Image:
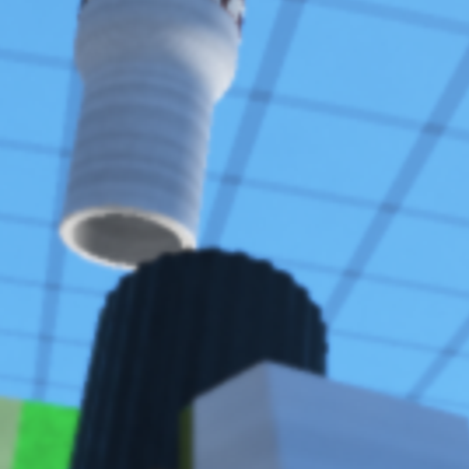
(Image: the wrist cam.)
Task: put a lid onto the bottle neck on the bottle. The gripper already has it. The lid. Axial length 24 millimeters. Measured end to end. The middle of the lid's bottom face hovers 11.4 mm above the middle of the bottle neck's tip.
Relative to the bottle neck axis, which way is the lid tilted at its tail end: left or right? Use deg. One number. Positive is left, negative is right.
1
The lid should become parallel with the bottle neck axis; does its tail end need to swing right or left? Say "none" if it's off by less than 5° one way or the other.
none
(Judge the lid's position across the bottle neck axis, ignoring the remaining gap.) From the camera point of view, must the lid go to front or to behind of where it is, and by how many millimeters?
To behind, 7.1 mm
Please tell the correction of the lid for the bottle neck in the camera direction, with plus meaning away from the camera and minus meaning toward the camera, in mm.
+7.1 mm
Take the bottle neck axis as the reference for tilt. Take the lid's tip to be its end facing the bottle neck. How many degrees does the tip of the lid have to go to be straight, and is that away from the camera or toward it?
25°, toward the camera
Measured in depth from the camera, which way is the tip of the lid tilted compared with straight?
Away from the camera
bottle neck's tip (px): [126, 240]
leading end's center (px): [212, 338]
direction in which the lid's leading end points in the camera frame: [0.09, -0.75, 0.66]
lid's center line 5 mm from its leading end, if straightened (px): [205, 394]
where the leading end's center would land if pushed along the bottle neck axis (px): [226, 216]
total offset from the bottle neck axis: 10.9 mm
